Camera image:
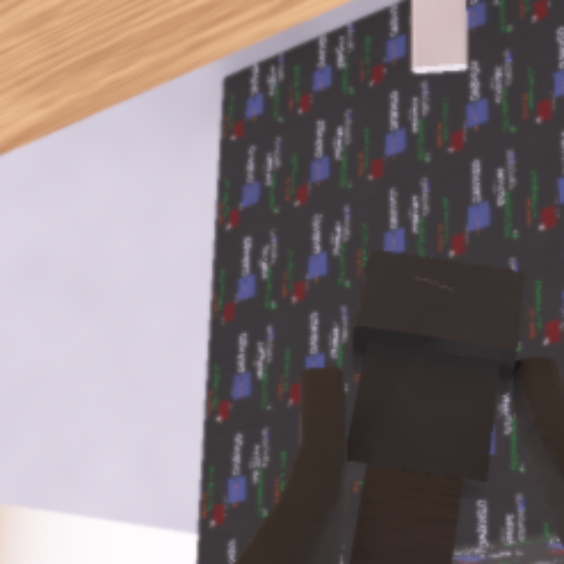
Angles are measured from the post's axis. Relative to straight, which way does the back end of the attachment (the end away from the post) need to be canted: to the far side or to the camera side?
Far side

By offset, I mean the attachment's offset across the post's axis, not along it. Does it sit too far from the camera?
Yes.

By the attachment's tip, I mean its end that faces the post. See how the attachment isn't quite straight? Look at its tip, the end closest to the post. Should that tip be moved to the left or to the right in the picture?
Left

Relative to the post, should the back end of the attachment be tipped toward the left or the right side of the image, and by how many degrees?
Toward the right side, 8.4 degrees

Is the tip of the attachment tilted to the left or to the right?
The tip is tilted to the right.

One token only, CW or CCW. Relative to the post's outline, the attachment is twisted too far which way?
CW
